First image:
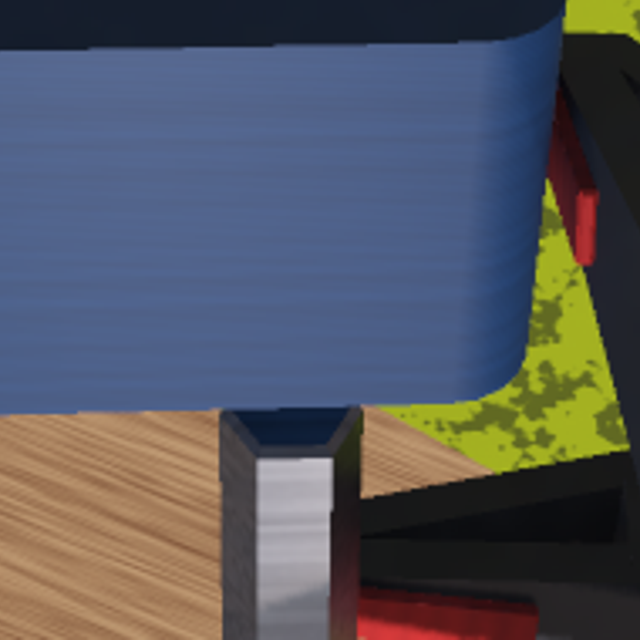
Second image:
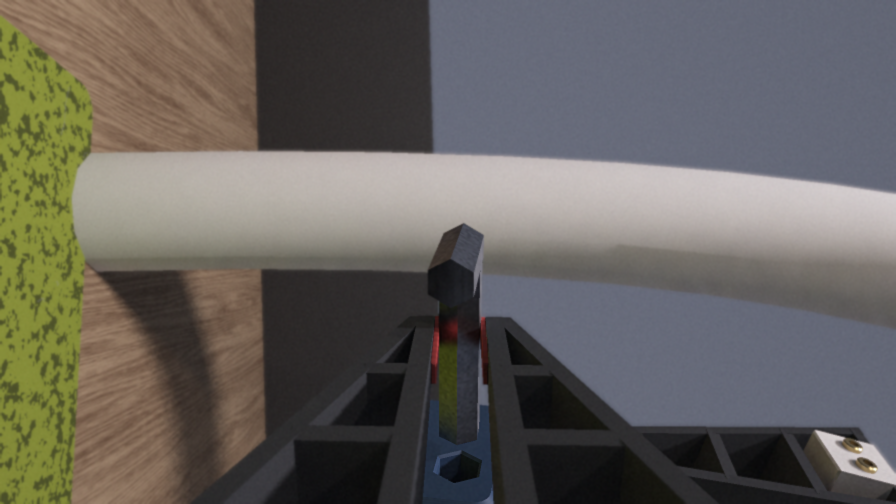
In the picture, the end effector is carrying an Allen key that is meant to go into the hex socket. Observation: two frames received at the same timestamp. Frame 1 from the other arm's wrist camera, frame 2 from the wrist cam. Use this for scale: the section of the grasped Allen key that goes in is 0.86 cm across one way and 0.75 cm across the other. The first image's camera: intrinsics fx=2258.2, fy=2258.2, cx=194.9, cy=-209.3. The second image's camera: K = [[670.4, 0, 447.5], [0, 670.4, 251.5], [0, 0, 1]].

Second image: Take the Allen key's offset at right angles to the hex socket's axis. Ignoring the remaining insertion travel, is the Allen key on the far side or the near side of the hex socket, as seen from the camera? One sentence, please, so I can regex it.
It is on the far side.

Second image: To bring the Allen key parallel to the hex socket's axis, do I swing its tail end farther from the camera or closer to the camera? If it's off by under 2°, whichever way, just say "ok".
ok

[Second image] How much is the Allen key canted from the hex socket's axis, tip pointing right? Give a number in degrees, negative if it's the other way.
0
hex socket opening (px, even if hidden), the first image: [307, 312]
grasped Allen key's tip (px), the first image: [291, 405]
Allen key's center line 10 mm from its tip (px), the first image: [290, 523]
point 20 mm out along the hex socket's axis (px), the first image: [295, 551]
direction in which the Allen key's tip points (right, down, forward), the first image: [-0.02, -0.86, -0.50]
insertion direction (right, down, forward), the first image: [0.01, -0.86, -0.50]
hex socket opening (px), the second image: [457, 466]
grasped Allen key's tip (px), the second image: [459, 433]
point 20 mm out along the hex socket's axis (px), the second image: [458, 379]
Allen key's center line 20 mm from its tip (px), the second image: [460, 345]
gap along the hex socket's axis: 7 mm
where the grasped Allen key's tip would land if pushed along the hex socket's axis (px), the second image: [459, 463]
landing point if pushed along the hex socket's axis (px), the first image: [295, 314]

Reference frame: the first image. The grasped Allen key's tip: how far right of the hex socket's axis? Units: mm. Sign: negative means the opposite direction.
-1

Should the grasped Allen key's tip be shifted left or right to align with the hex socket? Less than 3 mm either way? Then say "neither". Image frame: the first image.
neither
